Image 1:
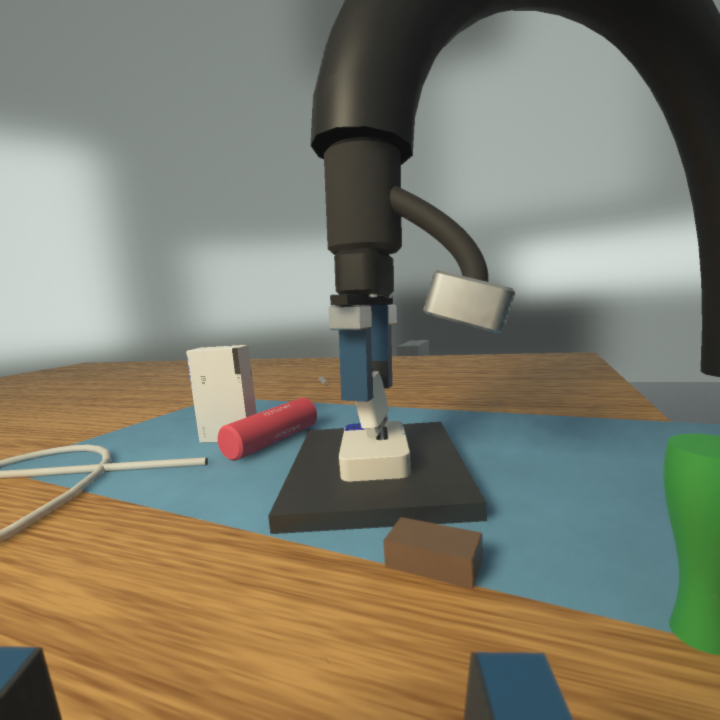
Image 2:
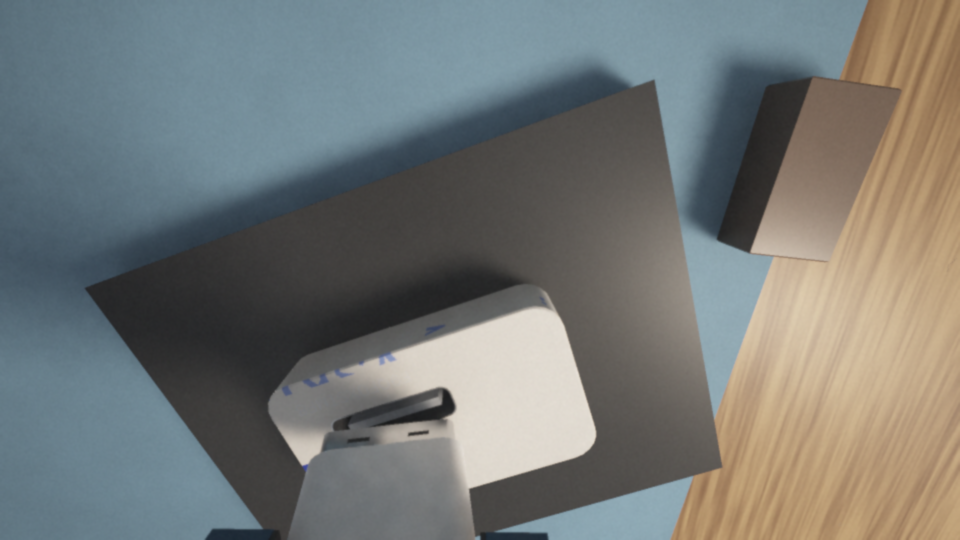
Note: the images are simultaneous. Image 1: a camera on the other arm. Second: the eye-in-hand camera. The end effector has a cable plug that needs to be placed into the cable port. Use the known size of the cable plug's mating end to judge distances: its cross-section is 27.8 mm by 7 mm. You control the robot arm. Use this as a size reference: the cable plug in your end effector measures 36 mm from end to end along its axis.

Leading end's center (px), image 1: x=378, y=428
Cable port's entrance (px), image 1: x=381, y=432
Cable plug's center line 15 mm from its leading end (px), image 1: x=373, y=407
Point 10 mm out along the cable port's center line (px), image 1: x=380, y=418
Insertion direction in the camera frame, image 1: [0.07, 0.98, 0.16]
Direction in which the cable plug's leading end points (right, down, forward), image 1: [0.24, 0.94, 0.23]
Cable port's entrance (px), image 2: x=393, y=417
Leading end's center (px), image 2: x=391, y=435
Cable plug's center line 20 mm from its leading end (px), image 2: x=384, y=530
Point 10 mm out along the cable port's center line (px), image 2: x=384, y=451
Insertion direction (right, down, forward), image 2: [-0.03, -0.32, 0.95]
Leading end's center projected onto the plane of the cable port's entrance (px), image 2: x=393, y=425
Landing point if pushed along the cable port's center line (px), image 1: x=378, y=432
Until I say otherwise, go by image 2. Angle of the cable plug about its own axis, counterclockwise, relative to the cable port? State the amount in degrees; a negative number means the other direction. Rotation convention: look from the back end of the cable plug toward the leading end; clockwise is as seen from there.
-20
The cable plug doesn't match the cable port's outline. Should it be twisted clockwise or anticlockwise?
anticlockwise
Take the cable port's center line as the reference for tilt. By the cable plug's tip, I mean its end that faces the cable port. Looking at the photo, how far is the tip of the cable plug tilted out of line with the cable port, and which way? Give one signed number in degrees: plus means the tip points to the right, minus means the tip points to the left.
-9°
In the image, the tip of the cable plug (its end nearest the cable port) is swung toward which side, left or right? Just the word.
left
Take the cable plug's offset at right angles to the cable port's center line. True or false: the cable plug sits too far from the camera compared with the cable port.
True
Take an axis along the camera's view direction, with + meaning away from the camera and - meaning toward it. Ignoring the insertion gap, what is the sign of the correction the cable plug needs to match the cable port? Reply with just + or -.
-
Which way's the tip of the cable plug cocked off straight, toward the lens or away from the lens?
Toward
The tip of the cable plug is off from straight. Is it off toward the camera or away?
toward
